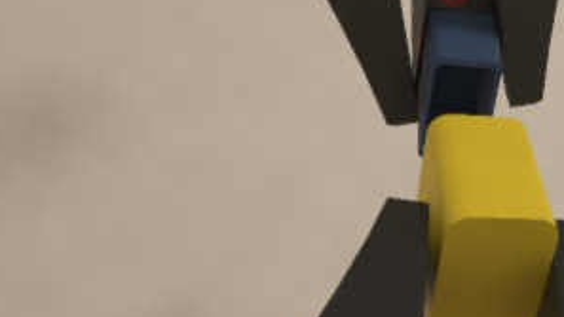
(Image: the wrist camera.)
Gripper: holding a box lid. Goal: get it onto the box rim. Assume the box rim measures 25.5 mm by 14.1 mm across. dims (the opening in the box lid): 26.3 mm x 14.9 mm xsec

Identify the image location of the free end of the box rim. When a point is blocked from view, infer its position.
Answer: (458, 112)
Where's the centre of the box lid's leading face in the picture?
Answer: (467, 181)
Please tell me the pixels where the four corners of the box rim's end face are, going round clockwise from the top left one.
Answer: (432, 56), (504, 63), (482, 164), (416, 158)
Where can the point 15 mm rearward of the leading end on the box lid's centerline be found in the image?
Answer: (479, 236)
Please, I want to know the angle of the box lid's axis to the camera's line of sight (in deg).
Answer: 39°
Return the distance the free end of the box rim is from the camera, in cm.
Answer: 19.4 cm
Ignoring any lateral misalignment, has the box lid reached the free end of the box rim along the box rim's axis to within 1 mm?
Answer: no
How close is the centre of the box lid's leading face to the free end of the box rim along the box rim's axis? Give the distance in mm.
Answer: 24.7 mm
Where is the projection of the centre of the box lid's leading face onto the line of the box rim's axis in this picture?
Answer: (464, 191)
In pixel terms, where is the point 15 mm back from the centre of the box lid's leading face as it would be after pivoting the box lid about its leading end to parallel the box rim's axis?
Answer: (472, 238)
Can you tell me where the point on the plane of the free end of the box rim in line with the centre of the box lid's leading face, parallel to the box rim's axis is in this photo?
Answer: (461, 102)
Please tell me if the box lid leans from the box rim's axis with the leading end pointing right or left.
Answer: left
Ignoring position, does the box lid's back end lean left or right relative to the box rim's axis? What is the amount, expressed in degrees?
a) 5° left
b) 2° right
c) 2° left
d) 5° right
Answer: d
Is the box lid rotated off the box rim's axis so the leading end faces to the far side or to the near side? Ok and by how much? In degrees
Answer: far side, 1°
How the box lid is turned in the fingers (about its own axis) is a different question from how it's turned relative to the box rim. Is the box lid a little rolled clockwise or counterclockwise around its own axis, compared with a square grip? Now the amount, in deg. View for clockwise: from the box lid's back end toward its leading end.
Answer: 0°
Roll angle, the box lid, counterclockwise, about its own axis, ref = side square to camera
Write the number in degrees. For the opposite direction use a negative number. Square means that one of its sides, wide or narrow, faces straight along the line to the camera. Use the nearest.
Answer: -18
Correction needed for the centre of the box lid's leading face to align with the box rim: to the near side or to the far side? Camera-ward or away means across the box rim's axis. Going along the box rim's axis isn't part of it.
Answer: far side
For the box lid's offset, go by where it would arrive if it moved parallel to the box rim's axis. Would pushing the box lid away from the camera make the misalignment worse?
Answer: No
